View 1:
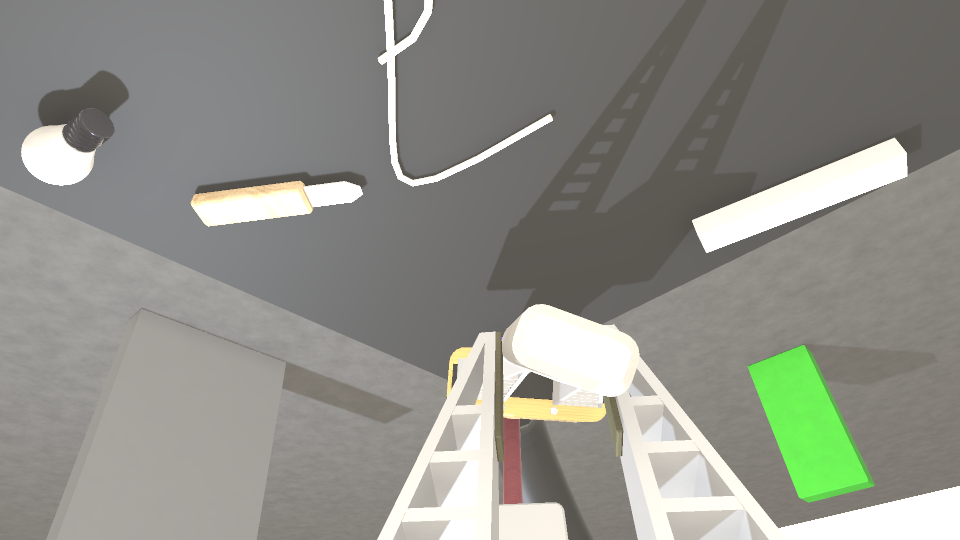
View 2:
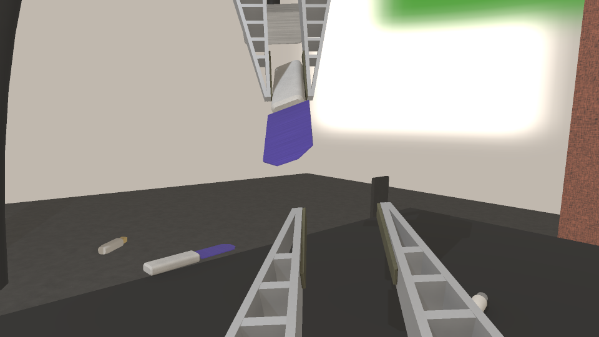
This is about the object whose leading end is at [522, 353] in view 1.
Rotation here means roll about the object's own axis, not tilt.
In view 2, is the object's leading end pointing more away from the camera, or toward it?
Toward
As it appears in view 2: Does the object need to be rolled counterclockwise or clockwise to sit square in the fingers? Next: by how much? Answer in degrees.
Clockwise, 24°
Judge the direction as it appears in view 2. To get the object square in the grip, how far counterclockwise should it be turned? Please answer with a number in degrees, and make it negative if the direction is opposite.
-24
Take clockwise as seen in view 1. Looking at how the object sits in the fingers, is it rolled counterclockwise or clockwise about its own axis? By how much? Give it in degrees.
Clockwise, 24°
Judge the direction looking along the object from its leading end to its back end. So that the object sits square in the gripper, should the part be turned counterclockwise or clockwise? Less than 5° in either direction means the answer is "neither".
Clockwise
